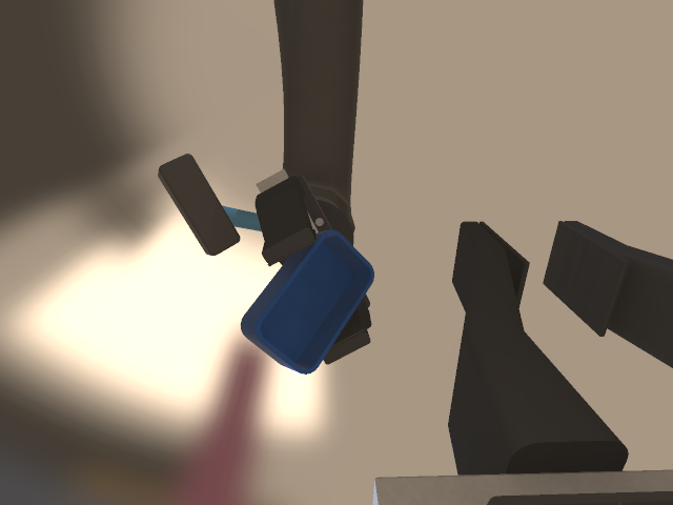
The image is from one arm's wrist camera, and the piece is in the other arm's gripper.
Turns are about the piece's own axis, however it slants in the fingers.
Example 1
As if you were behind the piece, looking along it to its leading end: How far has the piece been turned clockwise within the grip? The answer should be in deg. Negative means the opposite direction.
18.4
